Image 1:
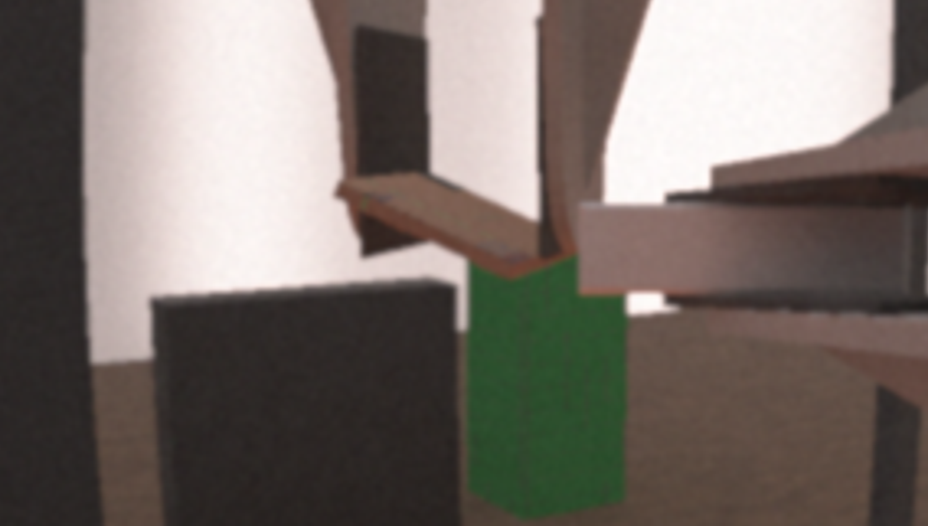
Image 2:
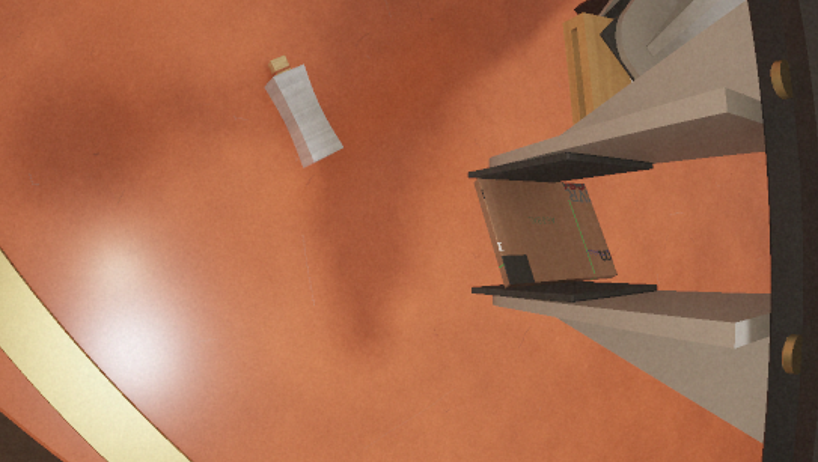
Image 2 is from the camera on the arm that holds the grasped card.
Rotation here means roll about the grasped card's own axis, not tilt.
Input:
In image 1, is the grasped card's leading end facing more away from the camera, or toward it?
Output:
toward

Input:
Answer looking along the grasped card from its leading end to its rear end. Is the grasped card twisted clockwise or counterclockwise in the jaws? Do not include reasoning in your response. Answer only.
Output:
clockwise

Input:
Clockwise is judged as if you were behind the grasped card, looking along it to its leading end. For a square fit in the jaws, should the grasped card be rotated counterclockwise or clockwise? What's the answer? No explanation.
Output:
clockwise

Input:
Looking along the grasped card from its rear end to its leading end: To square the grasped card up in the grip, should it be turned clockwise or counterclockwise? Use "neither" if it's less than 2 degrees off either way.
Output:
clockwise

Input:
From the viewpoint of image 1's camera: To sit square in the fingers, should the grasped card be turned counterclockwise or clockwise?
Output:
counterclockwise
